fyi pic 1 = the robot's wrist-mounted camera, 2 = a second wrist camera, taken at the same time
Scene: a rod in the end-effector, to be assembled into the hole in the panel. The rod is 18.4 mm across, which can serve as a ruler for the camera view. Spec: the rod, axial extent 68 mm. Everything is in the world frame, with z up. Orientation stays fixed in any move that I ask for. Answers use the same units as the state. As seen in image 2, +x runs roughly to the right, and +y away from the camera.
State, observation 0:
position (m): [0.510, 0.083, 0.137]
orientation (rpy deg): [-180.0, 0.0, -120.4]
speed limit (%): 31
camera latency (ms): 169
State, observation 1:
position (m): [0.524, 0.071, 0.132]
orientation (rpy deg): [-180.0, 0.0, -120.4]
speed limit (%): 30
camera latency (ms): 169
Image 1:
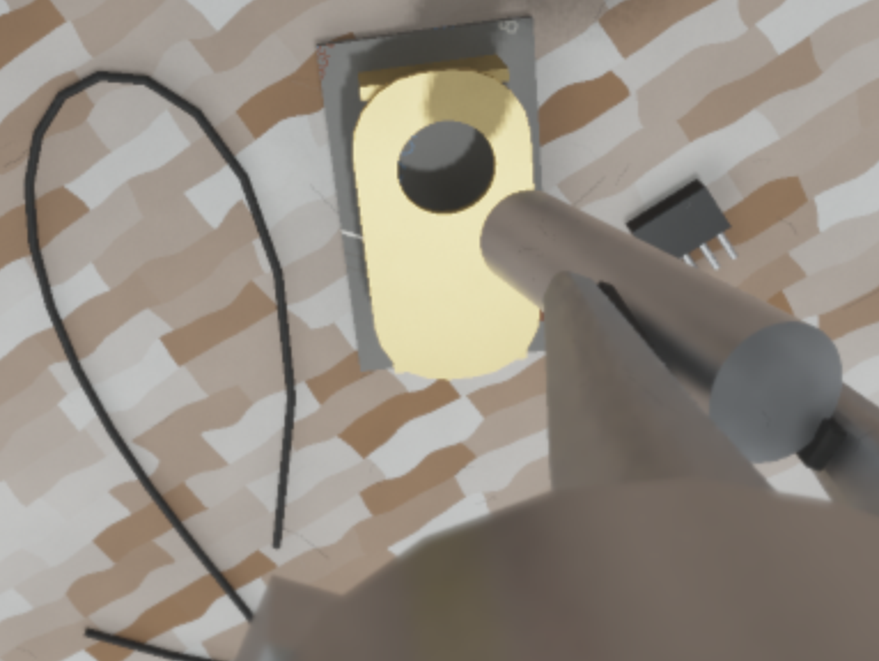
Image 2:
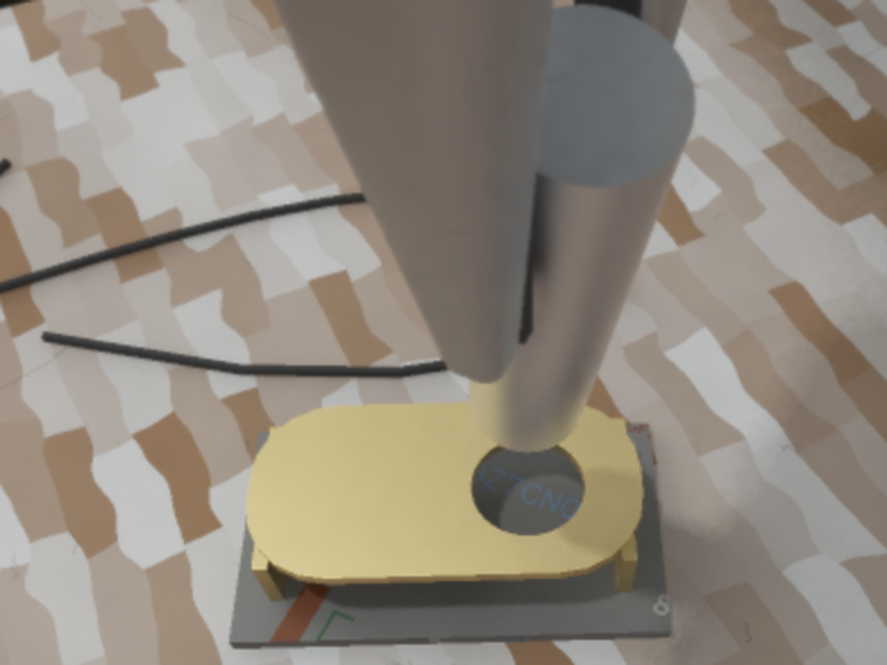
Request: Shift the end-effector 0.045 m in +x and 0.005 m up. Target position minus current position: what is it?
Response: [0.045, 0.000, 0.005]
